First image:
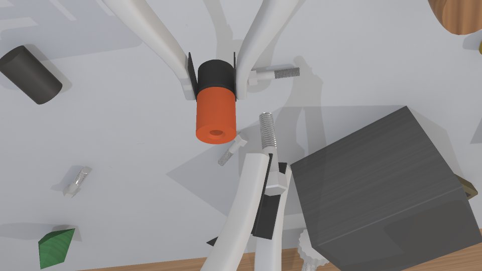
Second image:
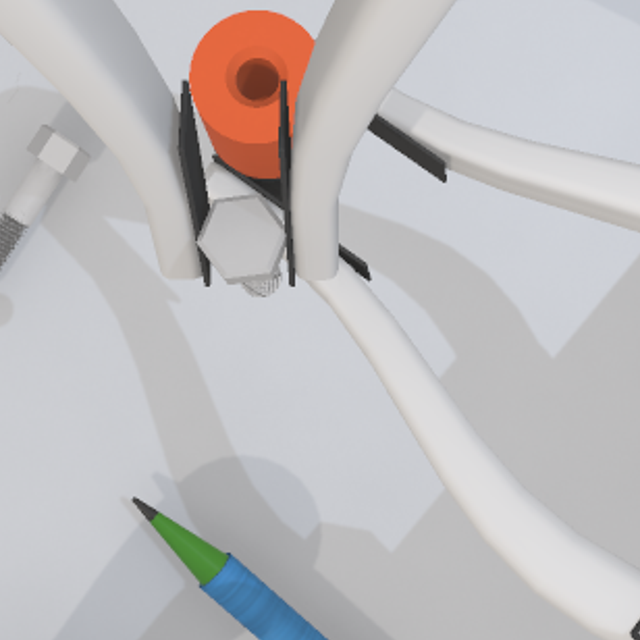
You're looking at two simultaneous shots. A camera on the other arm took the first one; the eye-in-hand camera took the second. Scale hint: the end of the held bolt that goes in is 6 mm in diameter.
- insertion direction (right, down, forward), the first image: [-0.04, -0.87, 0.49]
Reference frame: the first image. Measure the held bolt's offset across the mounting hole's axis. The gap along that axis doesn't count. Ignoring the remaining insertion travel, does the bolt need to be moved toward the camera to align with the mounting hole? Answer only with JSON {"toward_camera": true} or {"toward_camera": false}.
{"toward_camera": false}
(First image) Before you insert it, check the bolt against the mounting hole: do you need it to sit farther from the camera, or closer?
Farther
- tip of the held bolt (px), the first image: (265, 115)
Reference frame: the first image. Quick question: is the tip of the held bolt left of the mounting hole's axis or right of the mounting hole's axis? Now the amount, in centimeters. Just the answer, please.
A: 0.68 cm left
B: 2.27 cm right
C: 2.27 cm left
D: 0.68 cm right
B
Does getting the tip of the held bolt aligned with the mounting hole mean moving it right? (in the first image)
no
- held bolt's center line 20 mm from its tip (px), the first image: (270, 156)
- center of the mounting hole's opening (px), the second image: (256, 76)
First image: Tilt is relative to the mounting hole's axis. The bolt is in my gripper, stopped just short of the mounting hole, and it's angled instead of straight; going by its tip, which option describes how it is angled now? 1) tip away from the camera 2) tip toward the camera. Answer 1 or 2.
1
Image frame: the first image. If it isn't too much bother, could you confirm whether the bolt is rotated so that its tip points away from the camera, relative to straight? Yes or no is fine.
Yes
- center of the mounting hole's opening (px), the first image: (216, 134)
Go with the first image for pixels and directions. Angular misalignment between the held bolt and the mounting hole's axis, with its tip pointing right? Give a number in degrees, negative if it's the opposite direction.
-0.8
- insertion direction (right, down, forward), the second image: [0.03, 0.05, 1.00]
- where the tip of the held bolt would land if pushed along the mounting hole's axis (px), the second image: (261, 279)
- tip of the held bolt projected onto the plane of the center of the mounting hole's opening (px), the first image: (265, 112)
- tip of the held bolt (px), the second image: (261, 277)
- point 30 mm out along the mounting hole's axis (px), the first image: (216, 194)
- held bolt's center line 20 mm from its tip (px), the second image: (250, 254)
